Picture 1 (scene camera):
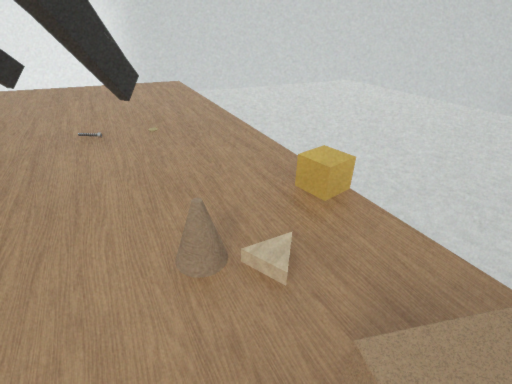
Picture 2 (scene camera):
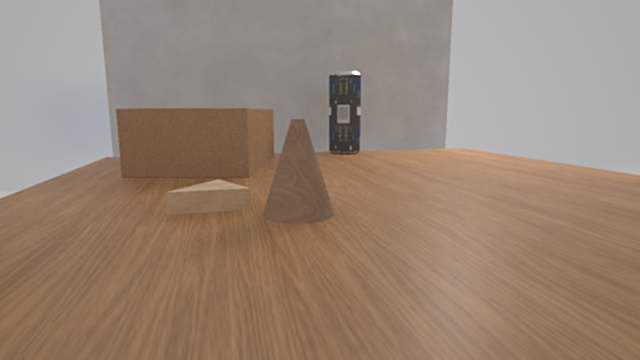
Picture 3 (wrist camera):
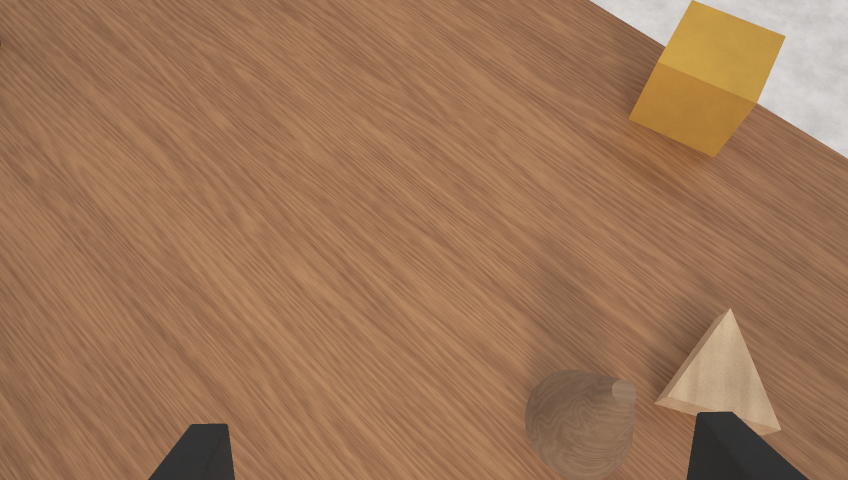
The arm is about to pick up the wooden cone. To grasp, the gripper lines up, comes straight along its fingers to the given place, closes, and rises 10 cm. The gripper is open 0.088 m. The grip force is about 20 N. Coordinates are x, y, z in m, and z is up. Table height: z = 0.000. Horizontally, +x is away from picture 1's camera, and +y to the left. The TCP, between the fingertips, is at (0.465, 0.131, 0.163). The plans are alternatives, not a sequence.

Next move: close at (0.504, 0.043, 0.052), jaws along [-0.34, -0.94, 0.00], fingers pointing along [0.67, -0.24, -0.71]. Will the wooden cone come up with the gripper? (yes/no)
no

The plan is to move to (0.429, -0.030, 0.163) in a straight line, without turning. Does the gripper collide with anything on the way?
No

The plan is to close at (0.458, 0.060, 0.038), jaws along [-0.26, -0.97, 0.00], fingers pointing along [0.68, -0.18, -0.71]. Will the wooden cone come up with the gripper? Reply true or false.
false

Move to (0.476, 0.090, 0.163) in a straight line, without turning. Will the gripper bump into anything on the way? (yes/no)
no

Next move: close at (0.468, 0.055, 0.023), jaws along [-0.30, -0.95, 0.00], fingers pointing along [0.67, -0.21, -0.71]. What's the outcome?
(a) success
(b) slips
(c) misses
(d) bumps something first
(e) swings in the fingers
a

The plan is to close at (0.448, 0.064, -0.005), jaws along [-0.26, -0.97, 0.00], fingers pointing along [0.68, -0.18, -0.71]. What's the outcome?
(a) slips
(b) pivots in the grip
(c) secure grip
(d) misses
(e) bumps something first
e
